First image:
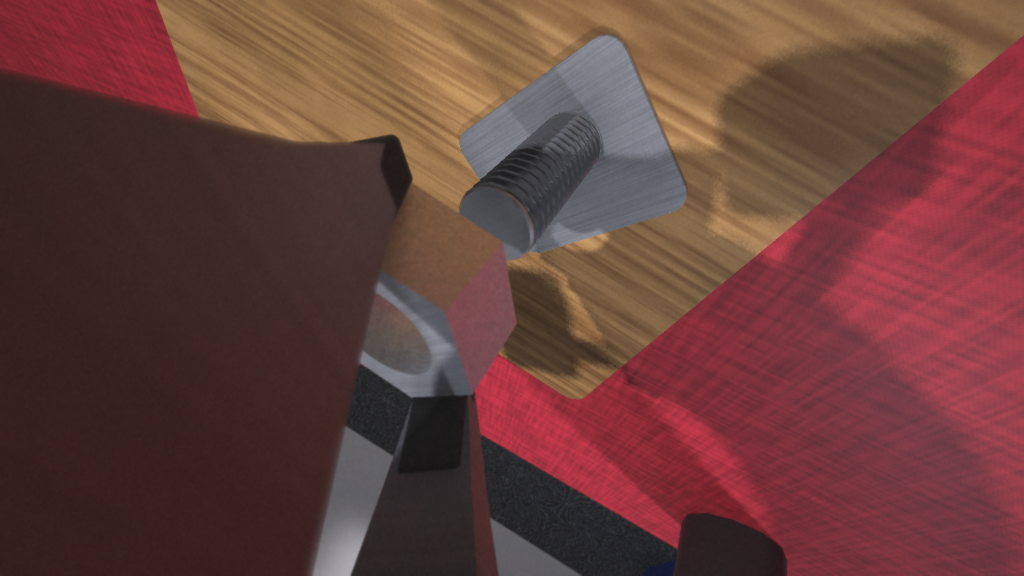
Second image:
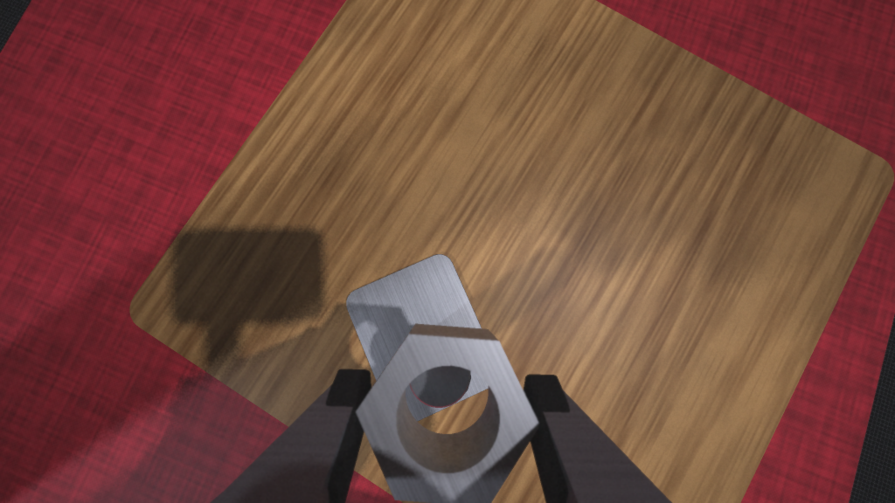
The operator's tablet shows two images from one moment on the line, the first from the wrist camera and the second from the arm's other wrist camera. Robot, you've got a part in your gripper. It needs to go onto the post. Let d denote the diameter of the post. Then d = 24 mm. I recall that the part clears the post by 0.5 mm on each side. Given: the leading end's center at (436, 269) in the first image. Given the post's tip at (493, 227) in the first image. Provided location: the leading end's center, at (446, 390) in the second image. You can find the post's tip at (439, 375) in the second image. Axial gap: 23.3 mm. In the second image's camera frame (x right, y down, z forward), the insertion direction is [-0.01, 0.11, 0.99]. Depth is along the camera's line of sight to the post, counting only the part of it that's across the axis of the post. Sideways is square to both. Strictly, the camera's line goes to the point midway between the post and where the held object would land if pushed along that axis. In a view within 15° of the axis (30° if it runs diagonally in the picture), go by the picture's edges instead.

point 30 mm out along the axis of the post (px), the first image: (427, 298)
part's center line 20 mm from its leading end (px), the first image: (378, 330)
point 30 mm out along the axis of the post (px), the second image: (437, 403)
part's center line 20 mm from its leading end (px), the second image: (448, 418)
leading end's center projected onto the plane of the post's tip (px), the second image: (446, 371)
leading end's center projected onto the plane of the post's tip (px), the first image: (486, 217)

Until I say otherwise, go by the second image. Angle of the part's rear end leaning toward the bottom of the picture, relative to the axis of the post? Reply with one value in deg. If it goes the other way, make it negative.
1

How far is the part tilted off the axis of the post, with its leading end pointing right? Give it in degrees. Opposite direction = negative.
-1

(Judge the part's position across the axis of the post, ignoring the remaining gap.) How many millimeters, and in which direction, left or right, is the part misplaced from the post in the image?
3 mm, right

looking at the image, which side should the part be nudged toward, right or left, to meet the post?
left

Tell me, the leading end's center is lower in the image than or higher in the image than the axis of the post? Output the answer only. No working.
higher

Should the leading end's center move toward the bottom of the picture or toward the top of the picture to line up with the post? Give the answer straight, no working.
down
